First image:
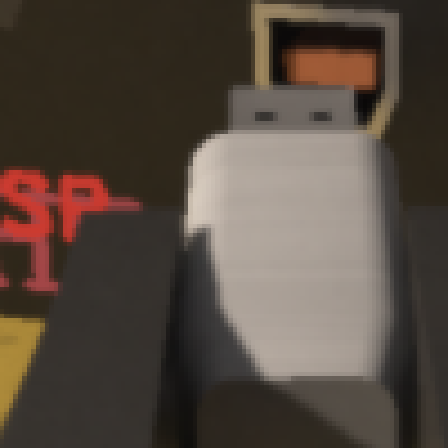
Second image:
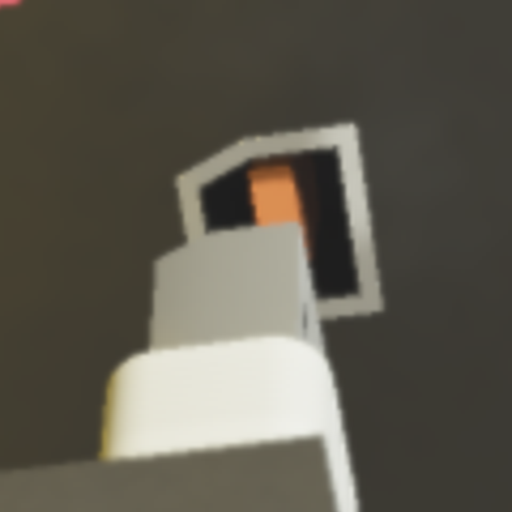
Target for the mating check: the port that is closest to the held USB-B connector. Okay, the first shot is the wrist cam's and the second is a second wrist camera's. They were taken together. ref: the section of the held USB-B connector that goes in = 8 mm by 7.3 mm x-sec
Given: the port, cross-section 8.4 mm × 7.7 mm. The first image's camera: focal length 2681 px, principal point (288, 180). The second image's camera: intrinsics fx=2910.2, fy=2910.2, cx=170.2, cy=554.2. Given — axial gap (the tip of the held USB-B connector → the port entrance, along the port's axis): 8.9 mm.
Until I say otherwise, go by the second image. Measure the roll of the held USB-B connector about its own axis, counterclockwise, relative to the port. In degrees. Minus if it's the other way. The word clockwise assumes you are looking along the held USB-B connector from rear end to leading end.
0

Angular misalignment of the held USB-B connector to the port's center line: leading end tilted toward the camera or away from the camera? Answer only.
toward

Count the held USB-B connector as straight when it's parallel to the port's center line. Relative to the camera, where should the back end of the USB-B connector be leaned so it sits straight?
Toward the camera

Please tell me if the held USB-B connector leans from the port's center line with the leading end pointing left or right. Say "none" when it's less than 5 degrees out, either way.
left

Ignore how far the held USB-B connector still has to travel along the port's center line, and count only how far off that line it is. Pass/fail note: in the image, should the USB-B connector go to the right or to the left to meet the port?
To the right

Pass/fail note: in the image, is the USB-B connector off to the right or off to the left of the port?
Off to the left
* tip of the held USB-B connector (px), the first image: (293, 137)
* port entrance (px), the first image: (326, 74)
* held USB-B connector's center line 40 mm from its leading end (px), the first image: (296, 409)
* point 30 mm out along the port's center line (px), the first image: (197, 244)
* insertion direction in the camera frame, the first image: [0.27, -0.37, 0.89]
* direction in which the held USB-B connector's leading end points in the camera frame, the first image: [0.00, -0.37, 0.93]
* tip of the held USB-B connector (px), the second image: (239, 293)
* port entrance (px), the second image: (278, 230)
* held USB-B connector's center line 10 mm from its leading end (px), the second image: (234, 417)
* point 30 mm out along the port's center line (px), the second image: (229, 460)
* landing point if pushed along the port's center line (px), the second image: (253, 234)
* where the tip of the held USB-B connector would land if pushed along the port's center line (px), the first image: (327, 92)
